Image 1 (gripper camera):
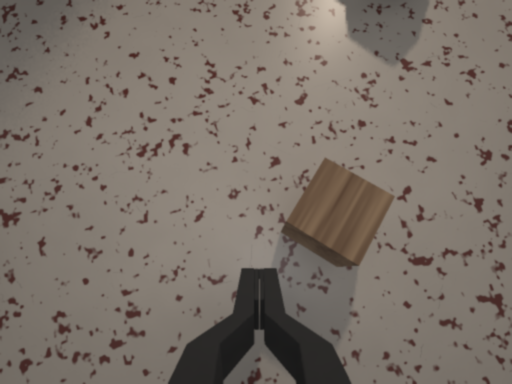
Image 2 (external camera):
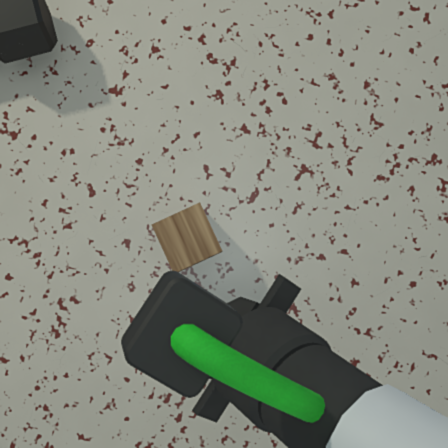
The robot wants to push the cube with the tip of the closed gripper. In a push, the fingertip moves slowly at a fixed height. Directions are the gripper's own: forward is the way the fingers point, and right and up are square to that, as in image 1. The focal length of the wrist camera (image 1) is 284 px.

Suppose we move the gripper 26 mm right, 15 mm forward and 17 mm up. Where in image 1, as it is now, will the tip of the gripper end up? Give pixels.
[313, 232]

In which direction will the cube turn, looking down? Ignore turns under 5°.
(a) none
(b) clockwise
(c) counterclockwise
a

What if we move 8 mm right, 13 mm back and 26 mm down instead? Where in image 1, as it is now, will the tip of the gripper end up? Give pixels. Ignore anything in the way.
[276, 347]

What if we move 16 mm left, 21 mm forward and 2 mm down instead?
[227, 256]

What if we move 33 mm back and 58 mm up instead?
[258, 211]

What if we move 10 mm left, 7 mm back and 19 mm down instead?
[236, 326]
